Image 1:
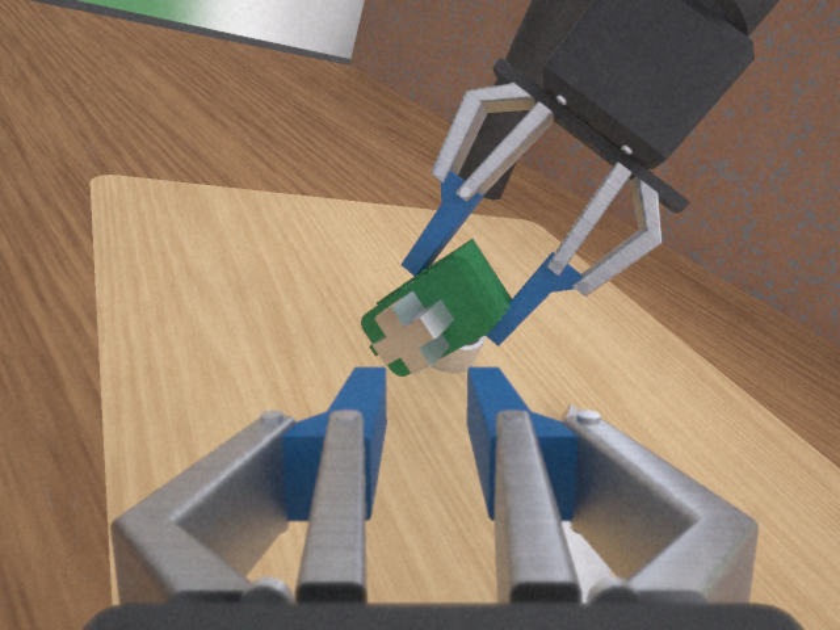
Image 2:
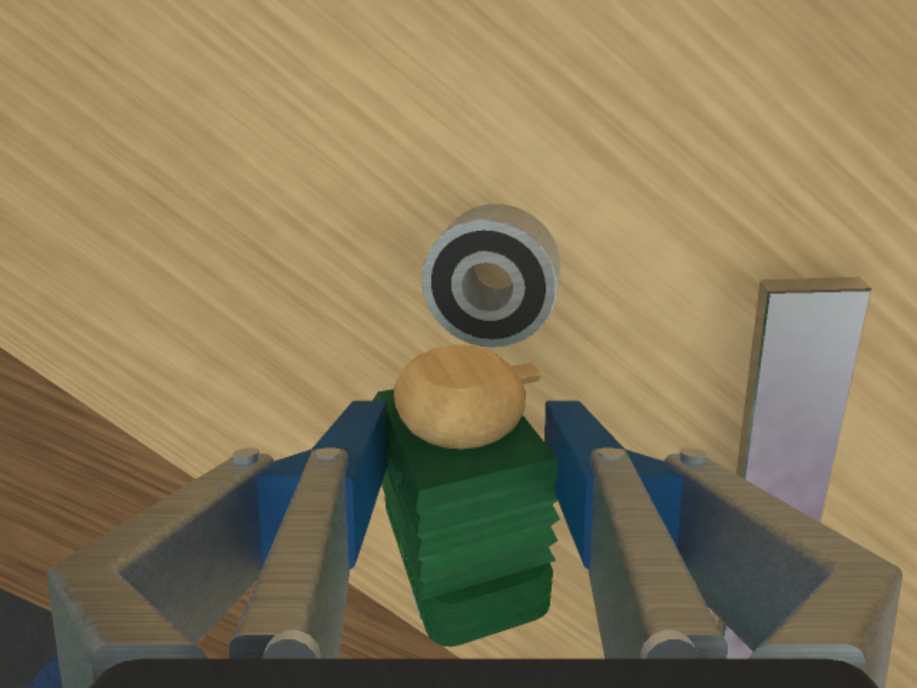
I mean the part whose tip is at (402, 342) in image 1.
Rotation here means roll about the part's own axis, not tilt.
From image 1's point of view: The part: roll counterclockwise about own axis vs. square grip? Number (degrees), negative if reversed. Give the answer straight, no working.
-19.3
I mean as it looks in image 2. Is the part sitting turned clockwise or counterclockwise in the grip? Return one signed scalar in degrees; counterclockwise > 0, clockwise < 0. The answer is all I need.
+19.3
